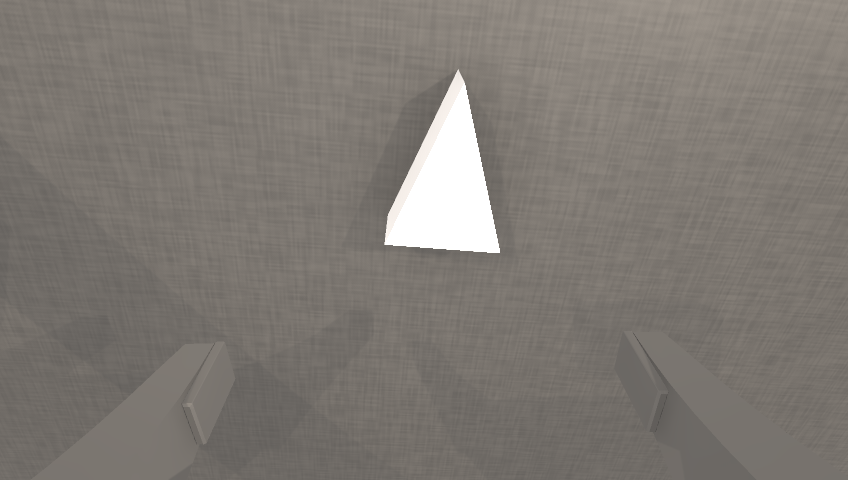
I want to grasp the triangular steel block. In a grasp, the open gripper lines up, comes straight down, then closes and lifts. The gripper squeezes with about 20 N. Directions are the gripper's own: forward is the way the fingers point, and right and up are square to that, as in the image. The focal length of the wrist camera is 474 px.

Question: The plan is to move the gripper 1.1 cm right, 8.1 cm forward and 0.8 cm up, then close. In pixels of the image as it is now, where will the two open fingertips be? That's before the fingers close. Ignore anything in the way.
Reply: [323, 199] and [571, 192]

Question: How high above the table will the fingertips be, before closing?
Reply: 2.1 cm

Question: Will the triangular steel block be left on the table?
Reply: No.
